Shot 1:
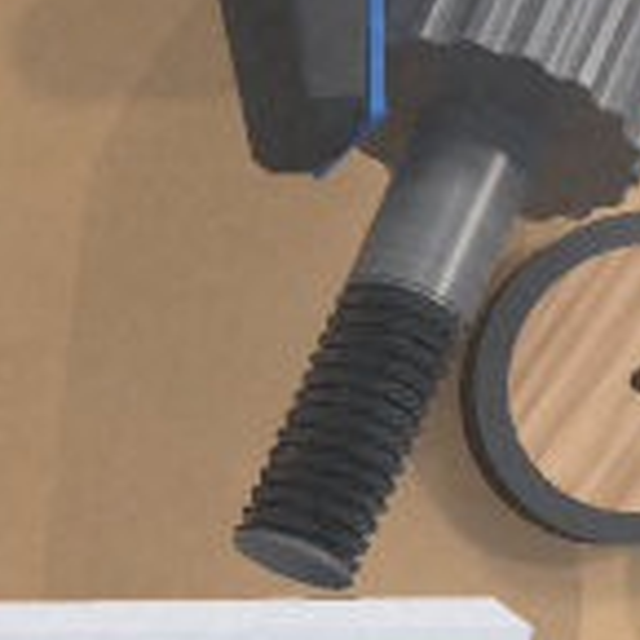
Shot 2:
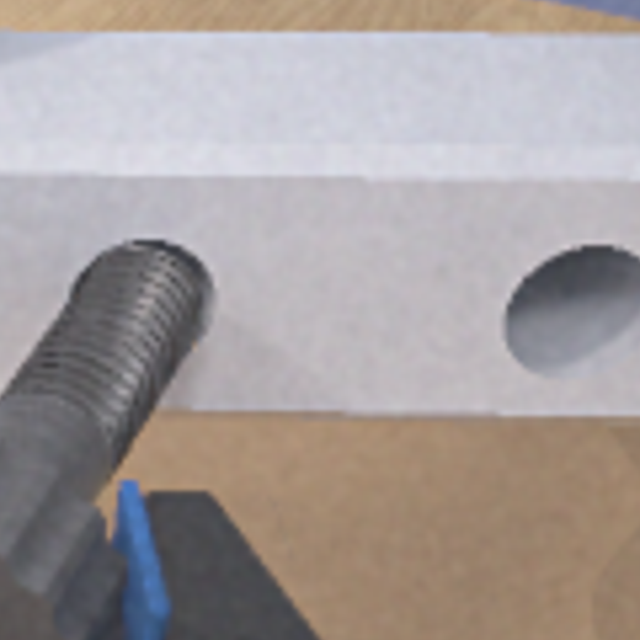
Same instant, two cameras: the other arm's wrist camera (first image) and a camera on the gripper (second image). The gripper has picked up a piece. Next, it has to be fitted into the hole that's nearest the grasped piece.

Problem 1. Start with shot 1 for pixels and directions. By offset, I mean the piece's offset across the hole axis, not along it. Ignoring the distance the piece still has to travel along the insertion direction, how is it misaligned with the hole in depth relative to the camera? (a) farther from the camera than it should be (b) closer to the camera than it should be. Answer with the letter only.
b
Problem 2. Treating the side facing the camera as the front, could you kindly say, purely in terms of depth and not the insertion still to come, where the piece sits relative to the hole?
In front of it
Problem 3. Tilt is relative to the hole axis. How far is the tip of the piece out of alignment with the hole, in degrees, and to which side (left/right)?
22 degrees, left
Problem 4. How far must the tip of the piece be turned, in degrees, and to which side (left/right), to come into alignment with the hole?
22 degrees, right
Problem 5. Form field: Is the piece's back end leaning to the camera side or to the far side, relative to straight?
The back end leans 14° to the far side.
